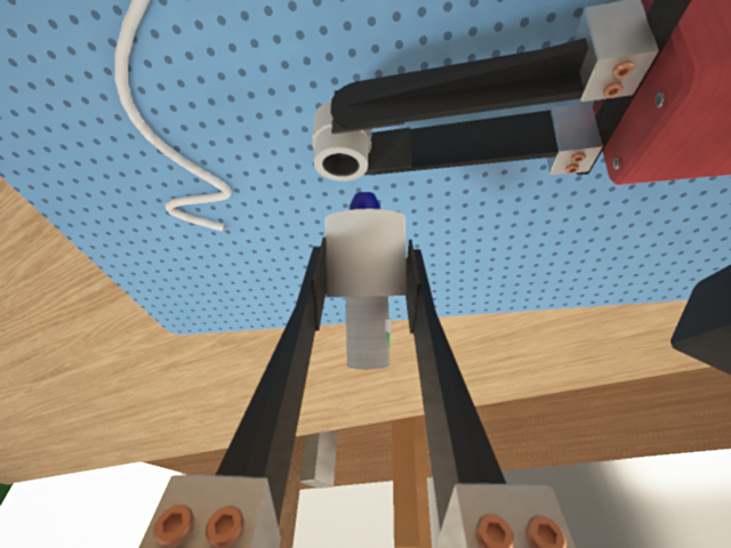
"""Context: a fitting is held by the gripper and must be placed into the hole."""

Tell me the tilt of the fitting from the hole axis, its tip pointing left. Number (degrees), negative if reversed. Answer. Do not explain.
3

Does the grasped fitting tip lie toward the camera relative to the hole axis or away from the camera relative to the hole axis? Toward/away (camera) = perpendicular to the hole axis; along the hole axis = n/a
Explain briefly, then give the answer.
Tip at (364, 194), hole at (340, 165)
Gap along the axis ≈ 18.4 mm
Pushed straight in, it lands at (365, 156)
Its miss has a component of 9.8 px toward the camera
Scale that way ≈ 1.47 px/mm
Offset = 9.8 / 1.47 = 6.7 mm
Answer: toward

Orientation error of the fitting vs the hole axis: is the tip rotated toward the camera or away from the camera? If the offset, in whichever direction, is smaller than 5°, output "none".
toward

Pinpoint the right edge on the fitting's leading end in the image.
(374, 194)

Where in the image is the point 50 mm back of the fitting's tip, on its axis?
(367, 318)

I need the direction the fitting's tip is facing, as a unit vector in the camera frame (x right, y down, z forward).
[-0.02, -1.00, 0.06]

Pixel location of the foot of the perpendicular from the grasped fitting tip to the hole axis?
(339, 201)

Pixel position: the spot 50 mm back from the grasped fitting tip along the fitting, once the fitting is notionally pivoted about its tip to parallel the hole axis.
(362, 314)
